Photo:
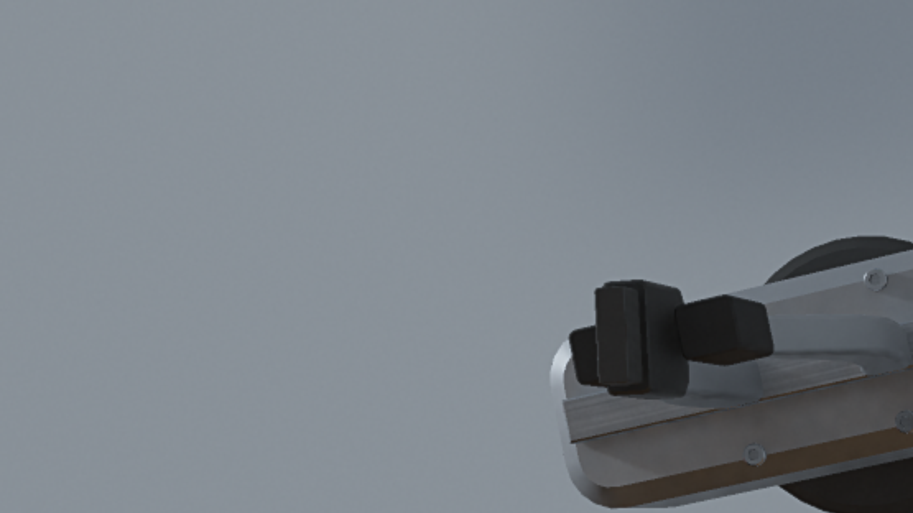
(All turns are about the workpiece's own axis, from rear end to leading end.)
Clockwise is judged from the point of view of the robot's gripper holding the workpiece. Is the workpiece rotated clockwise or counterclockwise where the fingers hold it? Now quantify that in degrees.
counterclockwise, 8.9°
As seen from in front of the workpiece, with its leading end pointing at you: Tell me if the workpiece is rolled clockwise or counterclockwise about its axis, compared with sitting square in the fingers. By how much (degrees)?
clockwise, 8.9°
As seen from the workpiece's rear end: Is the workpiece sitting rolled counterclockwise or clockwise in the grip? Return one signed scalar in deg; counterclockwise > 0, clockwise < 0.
8.9
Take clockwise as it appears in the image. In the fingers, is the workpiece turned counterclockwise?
no
